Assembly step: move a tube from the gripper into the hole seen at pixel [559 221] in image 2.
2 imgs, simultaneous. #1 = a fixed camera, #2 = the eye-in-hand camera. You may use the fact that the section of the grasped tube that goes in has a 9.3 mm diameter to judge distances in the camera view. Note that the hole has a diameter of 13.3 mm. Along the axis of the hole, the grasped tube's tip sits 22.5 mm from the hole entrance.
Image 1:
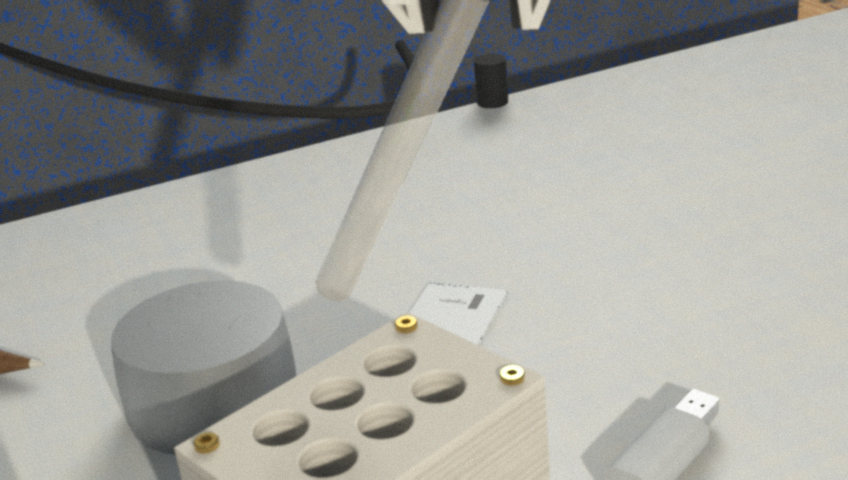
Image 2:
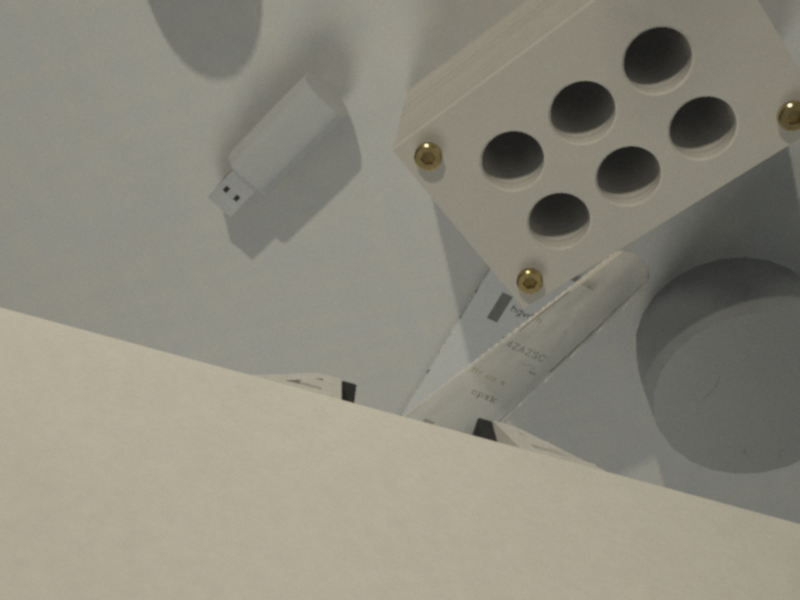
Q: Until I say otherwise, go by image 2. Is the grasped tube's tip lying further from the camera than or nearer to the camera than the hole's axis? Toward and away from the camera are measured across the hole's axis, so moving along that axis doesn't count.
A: Further

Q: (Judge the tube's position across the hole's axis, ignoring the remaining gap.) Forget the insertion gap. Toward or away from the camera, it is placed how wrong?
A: Too far away from the camera

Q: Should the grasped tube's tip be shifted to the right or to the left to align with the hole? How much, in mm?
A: 11.1 mm left

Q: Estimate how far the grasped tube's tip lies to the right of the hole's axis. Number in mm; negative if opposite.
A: 11.1
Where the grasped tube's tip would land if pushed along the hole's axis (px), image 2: [613, 223]
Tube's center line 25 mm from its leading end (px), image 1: [369, 209]
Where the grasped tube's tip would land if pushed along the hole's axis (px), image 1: [343, 366]

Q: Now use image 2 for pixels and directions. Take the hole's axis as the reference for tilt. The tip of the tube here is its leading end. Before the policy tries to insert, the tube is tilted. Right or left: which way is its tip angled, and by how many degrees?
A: Right, 23.3 degrees

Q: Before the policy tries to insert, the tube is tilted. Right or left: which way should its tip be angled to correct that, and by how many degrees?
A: Left, 23.3 degrees
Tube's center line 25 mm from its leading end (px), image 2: [580, 311]
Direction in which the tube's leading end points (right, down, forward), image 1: [-0.38, 0.77, 0.51]
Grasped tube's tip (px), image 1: [332, 289]
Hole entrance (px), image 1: [389, 360]

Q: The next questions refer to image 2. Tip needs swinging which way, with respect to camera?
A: Toward the camera.

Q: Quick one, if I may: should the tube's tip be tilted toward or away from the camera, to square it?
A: Toward
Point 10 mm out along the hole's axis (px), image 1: [385, 327]
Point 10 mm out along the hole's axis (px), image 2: [562, 241]
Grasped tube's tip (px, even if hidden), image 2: [627, 271]
